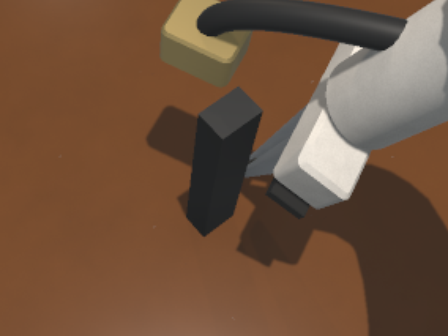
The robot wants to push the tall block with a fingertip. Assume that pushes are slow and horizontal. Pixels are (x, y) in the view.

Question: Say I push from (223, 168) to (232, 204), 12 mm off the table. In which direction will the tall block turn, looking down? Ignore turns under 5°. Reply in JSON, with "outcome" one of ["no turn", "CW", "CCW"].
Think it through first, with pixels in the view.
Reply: In the view, it goes mostly down.
The center of mass is at (218, 172). Projected to the push's height, it's at (211, 208).
The push's line passes right of the center of mass.
Pushing down, right of the center of mass, turns it clockwise.
Answer: {"outcome": "CW"}
